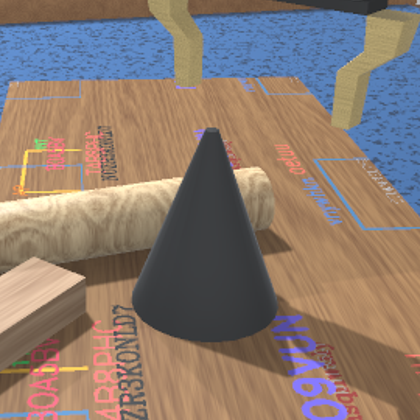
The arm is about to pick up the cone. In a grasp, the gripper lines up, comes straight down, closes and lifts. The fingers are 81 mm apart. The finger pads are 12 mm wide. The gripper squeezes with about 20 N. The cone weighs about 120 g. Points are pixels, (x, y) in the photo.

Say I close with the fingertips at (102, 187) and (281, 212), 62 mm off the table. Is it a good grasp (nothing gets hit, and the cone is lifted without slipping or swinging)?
No
